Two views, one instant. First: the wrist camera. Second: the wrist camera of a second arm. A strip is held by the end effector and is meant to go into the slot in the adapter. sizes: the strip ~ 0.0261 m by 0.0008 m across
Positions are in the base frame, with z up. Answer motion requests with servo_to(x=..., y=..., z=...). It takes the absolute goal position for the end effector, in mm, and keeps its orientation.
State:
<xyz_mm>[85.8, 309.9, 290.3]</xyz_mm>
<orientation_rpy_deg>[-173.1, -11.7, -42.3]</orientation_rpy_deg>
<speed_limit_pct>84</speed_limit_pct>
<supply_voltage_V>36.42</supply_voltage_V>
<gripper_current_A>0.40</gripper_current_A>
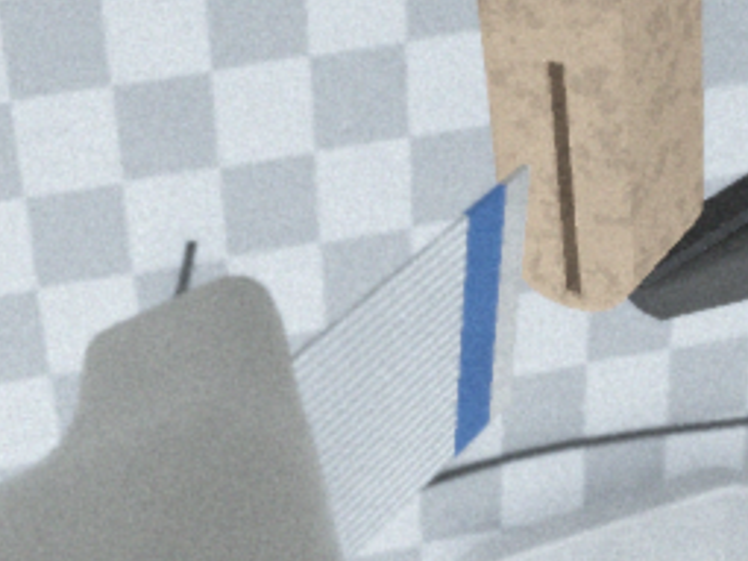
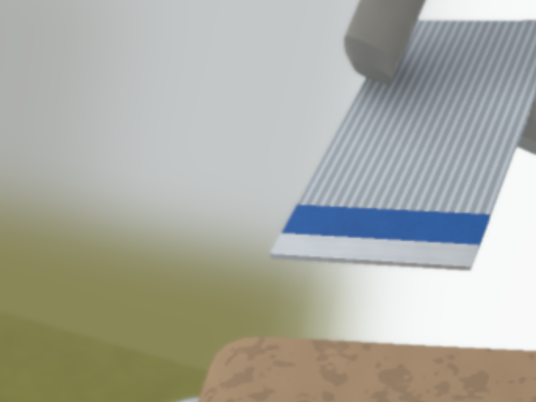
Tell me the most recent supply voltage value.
36.42 V

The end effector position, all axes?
[85.8, 309.9, 290.3]
